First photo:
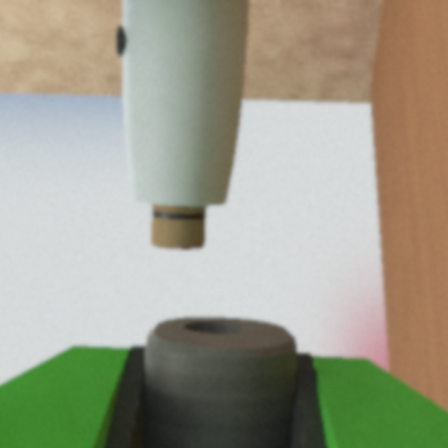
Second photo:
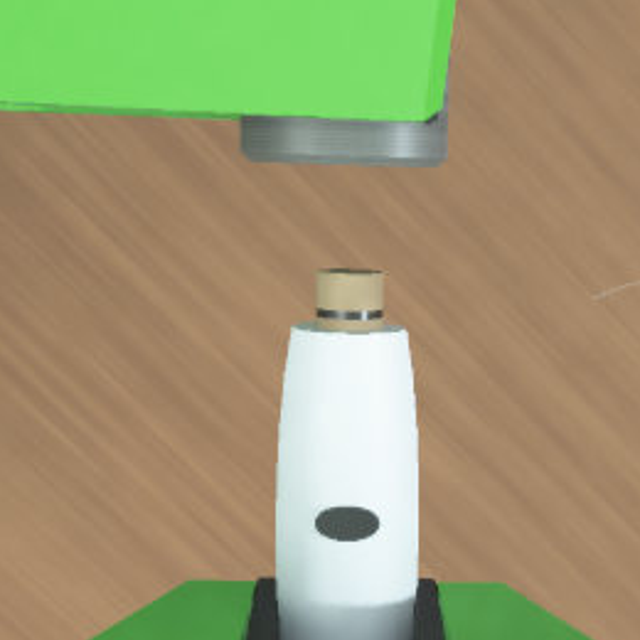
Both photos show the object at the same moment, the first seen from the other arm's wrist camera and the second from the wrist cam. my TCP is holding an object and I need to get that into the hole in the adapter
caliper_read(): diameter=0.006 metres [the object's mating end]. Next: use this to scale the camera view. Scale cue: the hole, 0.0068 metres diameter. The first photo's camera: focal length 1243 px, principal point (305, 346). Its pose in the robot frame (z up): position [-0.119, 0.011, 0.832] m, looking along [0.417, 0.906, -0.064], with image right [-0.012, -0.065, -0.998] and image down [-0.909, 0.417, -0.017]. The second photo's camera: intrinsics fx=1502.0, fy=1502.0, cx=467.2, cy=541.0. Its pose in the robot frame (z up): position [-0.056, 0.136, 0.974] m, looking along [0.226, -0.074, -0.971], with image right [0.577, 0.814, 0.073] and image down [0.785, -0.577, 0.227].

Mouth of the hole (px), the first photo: (213, 327)
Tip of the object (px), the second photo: (349, 271)
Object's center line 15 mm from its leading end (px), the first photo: (182, 108)
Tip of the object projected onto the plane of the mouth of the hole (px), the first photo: (174, 328)
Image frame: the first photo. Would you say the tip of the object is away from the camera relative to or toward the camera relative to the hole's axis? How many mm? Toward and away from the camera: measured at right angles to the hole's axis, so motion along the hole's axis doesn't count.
Toward, 1 mm
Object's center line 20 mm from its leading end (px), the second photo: (347, 489)
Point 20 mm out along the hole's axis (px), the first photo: (221, 149)
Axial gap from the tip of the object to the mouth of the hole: 9 mm
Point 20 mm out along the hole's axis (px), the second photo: (363, 383)
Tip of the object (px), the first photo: (177, 246)
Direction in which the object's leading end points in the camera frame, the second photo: [0.03, -0.97, -0.25]
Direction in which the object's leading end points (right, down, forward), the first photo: [-0.06, 0.98, 0.21]
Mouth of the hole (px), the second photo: (366, 164)
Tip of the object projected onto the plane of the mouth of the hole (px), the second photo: (351, 165)
